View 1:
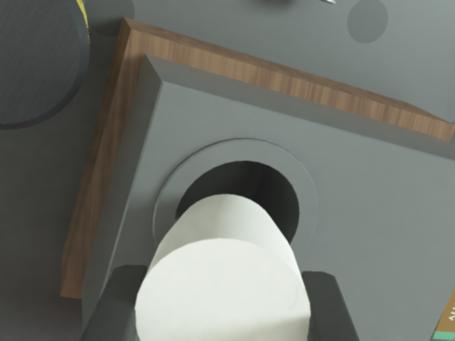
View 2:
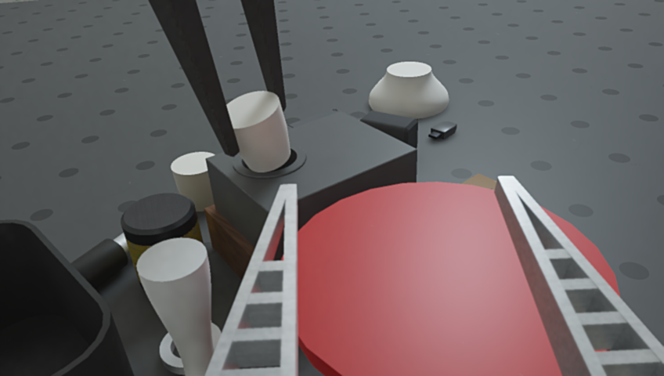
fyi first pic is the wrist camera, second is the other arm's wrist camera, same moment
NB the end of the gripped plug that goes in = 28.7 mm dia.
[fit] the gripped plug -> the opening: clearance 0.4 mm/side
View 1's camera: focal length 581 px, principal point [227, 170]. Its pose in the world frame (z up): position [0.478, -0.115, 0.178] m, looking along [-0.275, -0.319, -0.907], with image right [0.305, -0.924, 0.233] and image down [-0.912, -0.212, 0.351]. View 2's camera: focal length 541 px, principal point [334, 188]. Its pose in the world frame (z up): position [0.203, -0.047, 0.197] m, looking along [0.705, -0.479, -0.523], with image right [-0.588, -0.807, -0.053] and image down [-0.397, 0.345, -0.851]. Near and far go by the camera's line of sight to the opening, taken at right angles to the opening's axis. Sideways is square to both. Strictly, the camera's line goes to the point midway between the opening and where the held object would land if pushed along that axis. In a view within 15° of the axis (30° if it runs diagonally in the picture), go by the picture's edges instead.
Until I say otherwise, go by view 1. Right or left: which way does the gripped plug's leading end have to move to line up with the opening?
Right
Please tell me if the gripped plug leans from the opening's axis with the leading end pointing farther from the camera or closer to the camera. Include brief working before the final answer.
Leading end at [225, 242]
30 mm back along its center line: [222, 316]
If it were straight, that would be at [264, 321]
The difference has a component of 21.1 px closer to the camera
At about 4.6 px/mm, that's 21.1 / 4.6 = 4.6 mm
Its back end leans asin(4.6 / 30) = 9° that way, so its leading end points farther from the camera
So: Farther
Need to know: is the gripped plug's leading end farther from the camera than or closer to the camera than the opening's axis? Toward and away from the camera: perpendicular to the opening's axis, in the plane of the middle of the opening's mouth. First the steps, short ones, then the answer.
View 1: leading end at [225, 242], opening at [238, 221]
View 2: leading end at [269, 157], opening at [269, 158]
Let g be the gap along the axis, d the offset away from view 1's camera, and s the offset to the right in view 1
s ≈ -4.8 mm
In view 1 it looks 2.7 mm out along the axis: 0.5 g + 0.87 d + 0.03 s = 2.7
In view 2 it looks 0.4 mm out along the axis: 0.88 g - 0.16 d + 0.44 s = 0.4
Solving: g = 3.1 mm, d = 1.5 mm
So: Farther
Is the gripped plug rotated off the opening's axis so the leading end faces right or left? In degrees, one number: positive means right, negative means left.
12
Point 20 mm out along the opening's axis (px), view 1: [263, 265]
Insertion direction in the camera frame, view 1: [-0.23, -0.35, 0.91]
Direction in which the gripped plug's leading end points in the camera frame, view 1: [0.02, -0.31, 0.95]
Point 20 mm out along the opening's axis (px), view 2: [264, 123]
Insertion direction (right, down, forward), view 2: [0.05, 0.85, 0.52]
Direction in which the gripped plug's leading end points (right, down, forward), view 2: [0.24, 0.73, 0.65]
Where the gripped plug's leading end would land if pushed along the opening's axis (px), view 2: [269, 162]
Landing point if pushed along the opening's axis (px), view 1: [222, 236]
